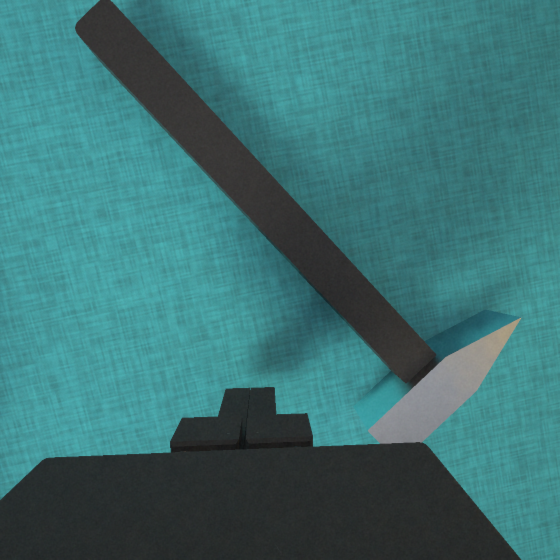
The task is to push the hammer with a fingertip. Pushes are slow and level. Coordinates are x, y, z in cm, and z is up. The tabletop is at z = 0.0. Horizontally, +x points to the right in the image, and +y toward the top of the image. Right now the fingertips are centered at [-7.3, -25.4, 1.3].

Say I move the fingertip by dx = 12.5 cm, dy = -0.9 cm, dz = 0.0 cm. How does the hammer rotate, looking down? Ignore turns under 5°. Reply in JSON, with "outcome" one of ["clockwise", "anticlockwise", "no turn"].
{"outcome": "anticlockwise"}

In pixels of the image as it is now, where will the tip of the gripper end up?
[496, 411]
